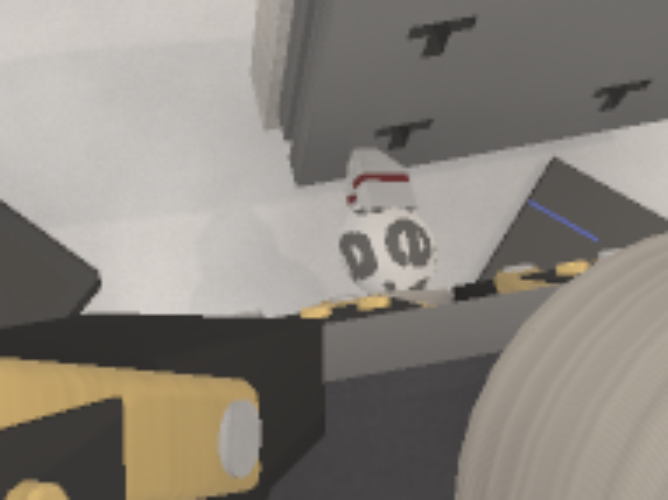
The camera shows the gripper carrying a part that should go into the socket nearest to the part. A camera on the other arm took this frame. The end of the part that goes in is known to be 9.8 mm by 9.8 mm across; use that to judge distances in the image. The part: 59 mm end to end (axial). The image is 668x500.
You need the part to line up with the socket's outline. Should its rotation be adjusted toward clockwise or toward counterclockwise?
It should be adjusted toward counterclockwise.
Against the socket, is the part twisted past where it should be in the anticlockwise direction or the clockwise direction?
clockwise
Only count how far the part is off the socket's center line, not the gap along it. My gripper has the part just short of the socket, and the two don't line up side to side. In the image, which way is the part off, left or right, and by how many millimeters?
Left, 8 mm
